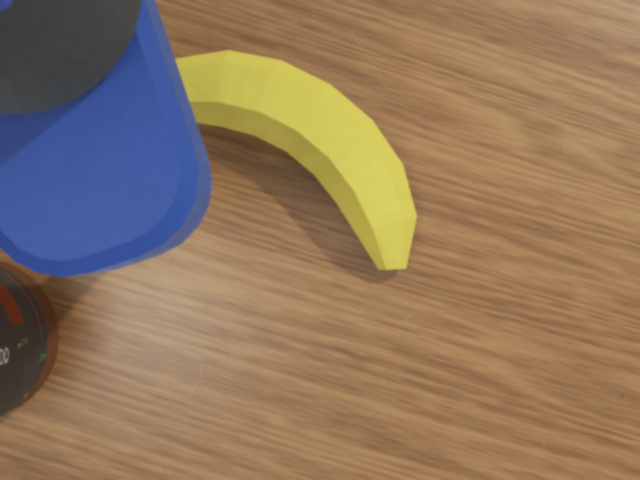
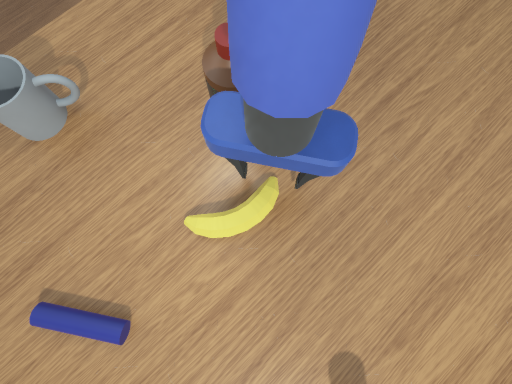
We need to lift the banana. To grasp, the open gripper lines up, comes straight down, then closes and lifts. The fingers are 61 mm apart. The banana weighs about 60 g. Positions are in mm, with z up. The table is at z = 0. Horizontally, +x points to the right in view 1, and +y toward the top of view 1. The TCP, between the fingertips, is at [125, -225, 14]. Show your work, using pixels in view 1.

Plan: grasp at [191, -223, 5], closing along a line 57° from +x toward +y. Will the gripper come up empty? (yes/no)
Open fingertips: [277, 163] and [361, 35]
Their height above the table: 5 mm
Way in: clear.
The fingers overlap it by 22 mm from their tips.
Width at the pads: 31 mm
Once gripped, the pads press on it head-on.
Weight: about 60 g
Center of mass: [298, 133], 7 mm horizontally from the middle of where it's gripped
The pads can hold that.
Answer: no
